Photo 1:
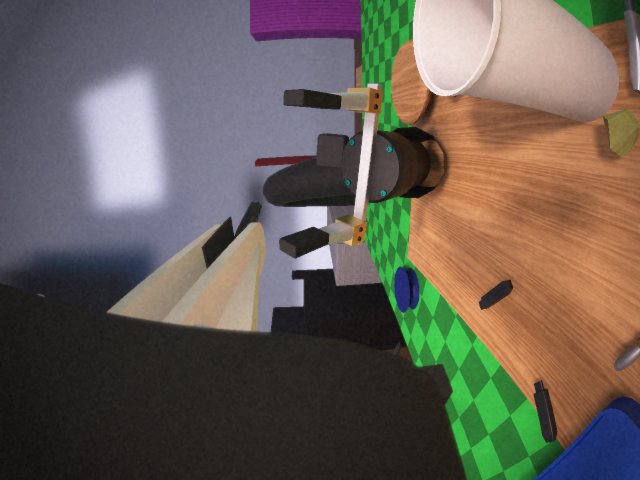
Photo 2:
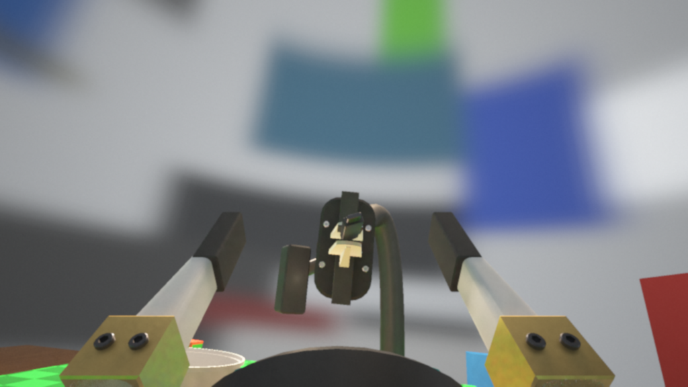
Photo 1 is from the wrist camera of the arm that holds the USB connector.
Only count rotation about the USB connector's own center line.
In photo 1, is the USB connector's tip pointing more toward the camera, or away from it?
away

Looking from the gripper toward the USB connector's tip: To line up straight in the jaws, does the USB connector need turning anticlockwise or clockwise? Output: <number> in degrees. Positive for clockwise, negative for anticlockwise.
-22
